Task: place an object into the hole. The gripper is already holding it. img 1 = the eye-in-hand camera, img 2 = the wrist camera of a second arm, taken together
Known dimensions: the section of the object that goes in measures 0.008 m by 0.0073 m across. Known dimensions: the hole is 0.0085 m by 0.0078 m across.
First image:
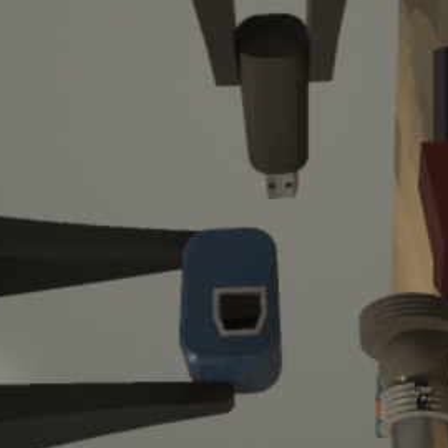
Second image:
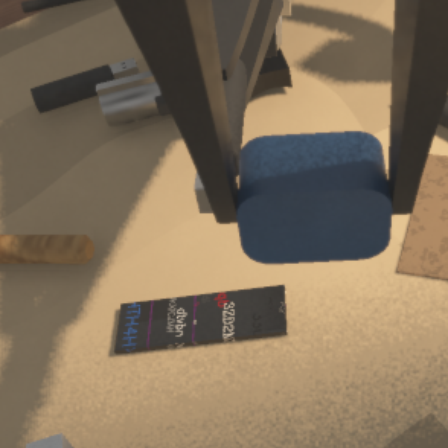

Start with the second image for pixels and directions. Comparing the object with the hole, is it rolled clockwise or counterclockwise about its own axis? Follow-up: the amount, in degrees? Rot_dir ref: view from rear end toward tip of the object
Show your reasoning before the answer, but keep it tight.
Across its tip, its midline runs from (196, 202) to (228, 201)
Matched to the hole, that would run from (196, 202) to (228, 201)
So it's rolled about 0°
Final answer: 0 degrees

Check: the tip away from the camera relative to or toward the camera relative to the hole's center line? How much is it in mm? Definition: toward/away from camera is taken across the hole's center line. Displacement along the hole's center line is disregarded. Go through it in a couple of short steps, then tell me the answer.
The second image: tip at (212, 201), hole at (333, 173)
The first image: tip at (280, 184), hole at (239, 310)
Let g be the gap along the axis, d the offset away from the second image's camera, and s the offset to the right in the second image
s ≈ -26.3 mm
In the second image it looks -4.1 mm out along the axis: 0.67 g - 0.73 d - 0.1 s = -4.1
In the first image it looks 13.0 mm across the axis (right is positive): 1.0 d - 0.05 s = 13.0
Solving: g = 2.7 mm, d = 11.7 mm
Final answer: away, 11.7 mm

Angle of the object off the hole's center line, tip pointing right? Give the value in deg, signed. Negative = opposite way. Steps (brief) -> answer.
Tip at (212, 201)
30 mm back along its center line: (222, 117)
If it were straight, that would be at (220, 118)
The difference has a component of 2.7 px right
At about 3.96 px/mm, that's 2.7 / 3.96 = 0.7 mm
Its rear end leans asin(0.7 / 30) = 1° that way, so its tip points left
Final answer: -1

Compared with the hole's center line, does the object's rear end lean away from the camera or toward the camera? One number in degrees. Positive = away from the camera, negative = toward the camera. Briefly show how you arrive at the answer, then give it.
Tip at (212, 201)
30 mm back along its center line: (222, 117)
If it were straight, that would be at (220, 118)
The difference has a component of 1.1 px toward the camera
At about 3.16 px/mm, that's 1.1 / 3.16 = 0.3 mm
Its rear end leans asin(0.3 / 30) = 1° that way, so its tip points away from the camera
Final answer: -1

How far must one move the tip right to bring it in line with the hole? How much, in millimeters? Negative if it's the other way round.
26.3

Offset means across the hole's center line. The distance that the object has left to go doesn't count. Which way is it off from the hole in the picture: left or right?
Left
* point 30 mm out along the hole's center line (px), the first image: (228, 237)
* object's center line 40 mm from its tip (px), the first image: (273, 67)
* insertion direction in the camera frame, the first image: [0.04, 0.65, 0.76]
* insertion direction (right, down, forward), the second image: [0.03, 0.73, -0.68]
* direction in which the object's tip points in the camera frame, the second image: [0.01, 0.74, -0.67]
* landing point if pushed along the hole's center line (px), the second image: (212, 210)
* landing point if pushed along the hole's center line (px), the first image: (280, 191)
